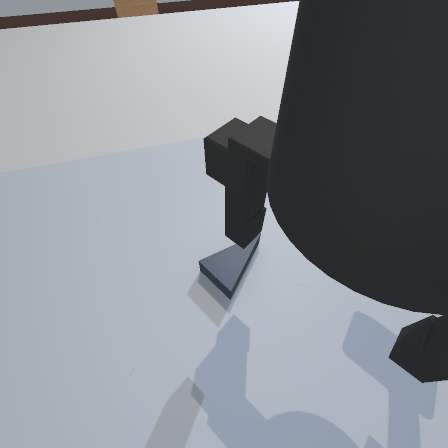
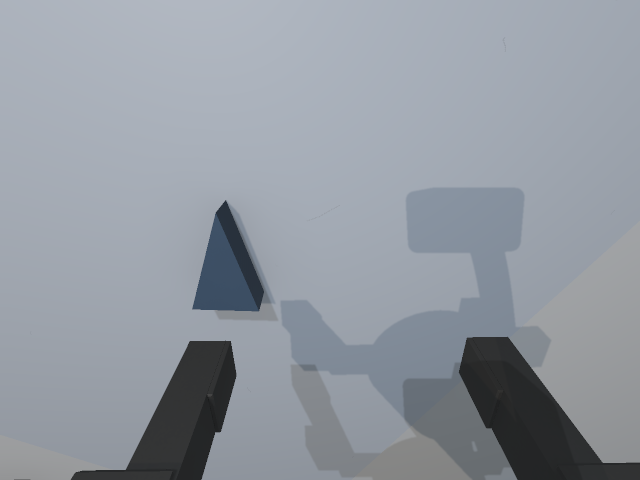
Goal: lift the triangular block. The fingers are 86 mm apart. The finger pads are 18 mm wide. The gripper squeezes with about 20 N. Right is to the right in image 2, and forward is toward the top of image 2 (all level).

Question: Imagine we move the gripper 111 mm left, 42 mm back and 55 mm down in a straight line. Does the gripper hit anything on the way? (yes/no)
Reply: no
